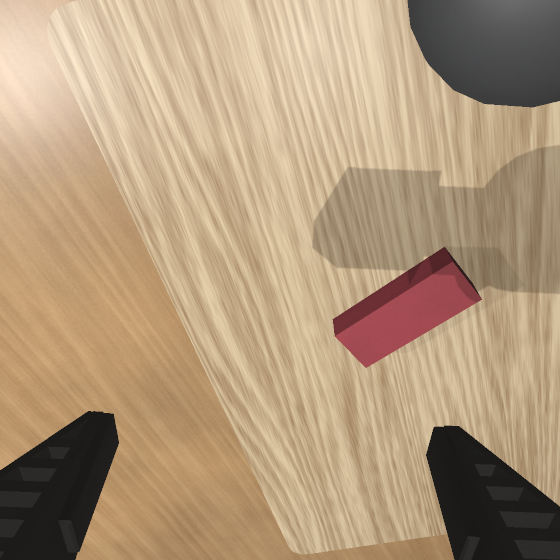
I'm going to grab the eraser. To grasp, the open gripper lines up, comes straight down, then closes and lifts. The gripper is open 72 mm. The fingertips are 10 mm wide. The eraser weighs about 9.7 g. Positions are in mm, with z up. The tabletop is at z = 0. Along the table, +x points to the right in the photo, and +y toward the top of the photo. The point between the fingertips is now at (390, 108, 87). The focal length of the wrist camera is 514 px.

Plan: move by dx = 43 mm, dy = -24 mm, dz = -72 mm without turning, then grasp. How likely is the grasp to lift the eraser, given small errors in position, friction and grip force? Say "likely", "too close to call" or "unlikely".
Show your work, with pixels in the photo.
Open fingertips: (298, 325) and (491, 333)
Their height above the table: 14 mm
Way in: clear.
Between the pads: nothing. They close 3 mm short of it.
Answer: unlikely
